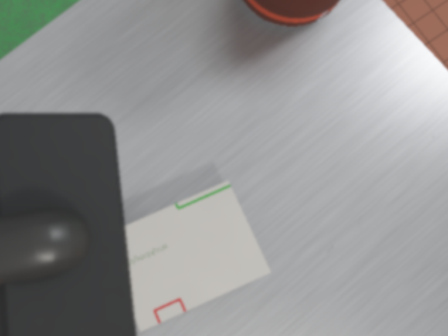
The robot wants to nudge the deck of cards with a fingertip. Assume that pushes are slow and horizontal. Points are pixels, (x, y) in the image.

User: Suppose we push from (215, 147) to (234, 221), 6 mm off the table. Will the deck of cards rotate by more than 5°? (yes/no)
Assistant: yes

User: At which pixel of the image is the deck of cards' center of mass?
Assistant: (184, 254)

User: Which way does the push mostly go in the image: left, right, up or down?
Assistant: down
